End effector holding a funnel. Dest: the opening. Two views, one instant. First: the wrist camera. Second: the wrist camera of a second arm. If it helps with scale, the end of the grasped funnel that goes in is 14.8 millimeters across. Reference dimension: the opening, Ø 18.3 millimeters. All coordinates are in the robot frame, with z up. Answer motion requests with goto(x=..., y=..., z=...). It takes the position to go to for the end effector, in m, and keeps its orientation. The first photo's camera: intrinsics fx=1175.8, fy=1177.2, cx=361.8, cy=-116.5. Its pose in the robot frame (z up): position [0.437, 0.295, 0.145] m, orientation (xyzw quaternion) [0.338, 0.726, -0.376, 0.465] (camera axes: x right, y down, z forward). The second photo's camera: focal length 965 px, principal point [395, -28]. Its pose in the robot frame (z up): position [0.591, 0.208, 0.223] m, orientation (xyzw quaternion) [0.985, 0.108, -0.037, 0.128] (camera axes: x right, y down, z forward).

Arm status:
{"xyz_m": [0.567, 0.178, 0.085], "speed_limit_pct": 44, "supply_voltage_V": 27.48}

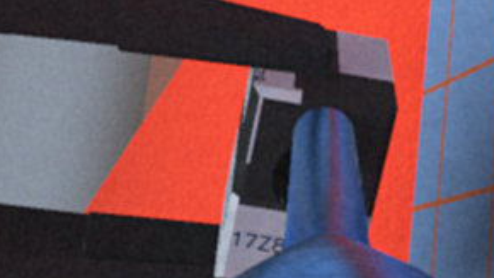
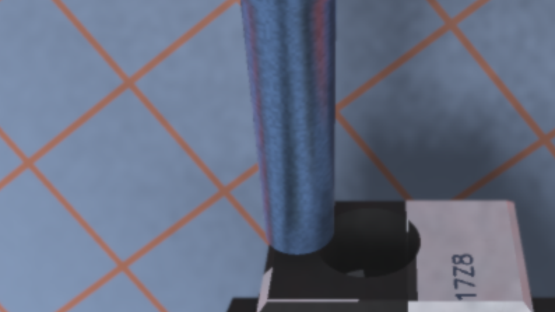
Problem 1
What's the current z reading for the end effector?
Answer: 0.085 m
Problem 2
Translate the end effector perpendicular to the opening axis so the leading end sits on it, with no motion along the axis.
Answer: goto(x=0.578, y=0.181, z=0.083)
